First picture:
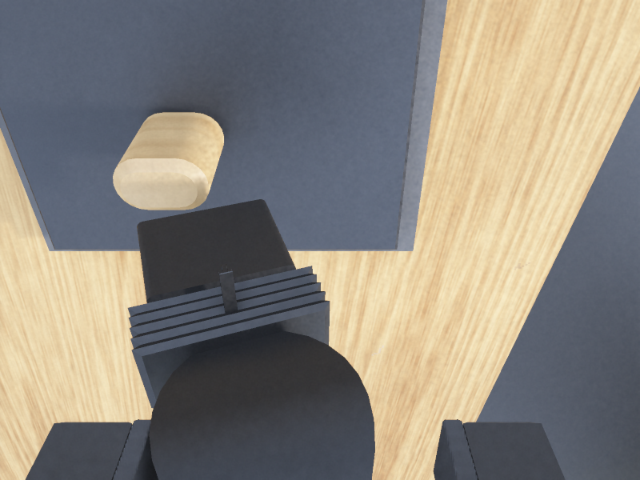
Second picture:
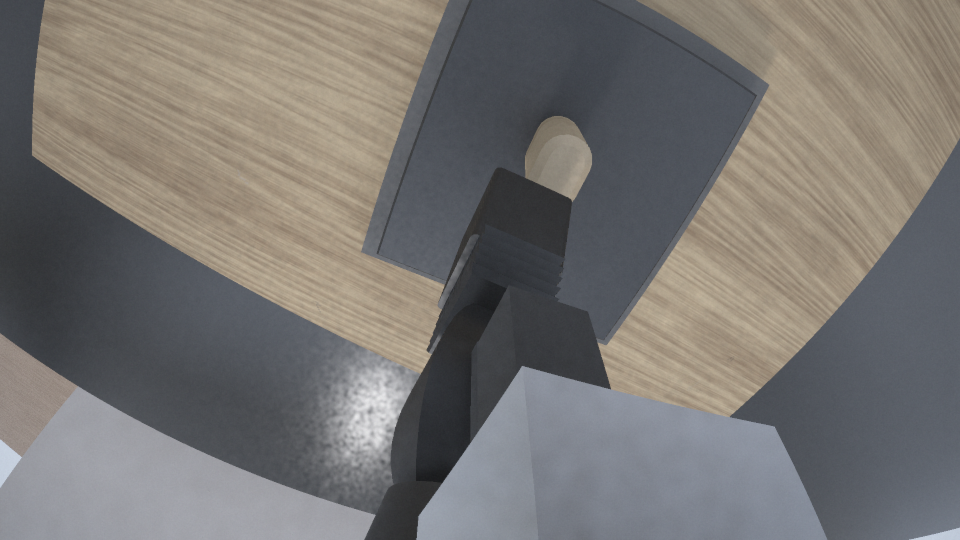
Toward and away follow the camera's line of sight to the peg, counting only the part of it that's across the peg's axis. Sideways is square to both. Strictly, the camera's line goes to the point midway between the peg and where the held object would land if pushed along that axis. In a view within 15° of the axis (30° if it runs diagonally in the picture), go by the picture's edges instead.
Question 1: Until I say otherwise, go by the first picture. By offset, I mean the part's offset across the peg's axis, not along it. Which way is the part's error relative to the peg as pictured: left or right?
Right
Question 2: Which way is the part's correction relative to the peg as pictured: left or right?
Left
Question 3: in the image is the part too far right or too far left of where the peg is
too far right
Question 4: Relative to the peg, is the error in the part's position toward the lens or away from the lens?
Away from the lens
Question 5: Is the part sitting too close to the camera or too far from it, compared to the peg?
Too far
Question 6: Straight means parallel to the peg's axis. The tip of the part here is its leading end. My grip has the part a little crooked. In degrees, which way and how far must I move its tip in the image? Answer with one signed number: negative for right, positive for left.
-18°
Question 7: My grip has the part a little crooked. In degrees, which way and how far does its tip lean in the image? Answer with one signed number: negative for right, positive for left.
18°
